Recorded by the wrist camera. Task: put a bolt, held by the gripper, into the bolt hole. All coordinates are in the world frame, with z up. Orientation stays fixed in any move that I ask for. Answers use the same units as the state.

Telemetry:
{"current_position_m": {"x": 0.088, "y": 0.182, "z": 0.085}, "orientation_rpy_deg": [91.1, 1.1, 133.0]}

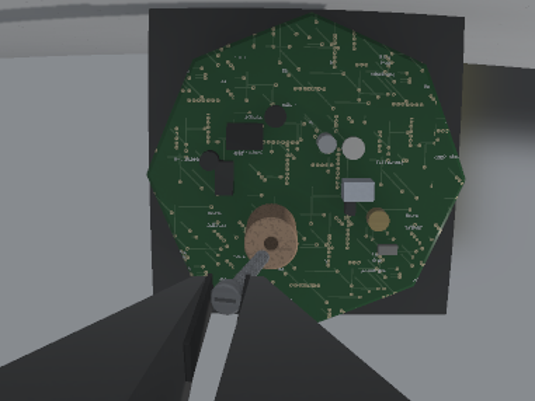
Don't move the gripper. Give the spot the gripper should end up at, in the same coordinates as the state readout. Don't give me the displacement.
{"x": 0.088, "y": 0.182, "z": 0.085}
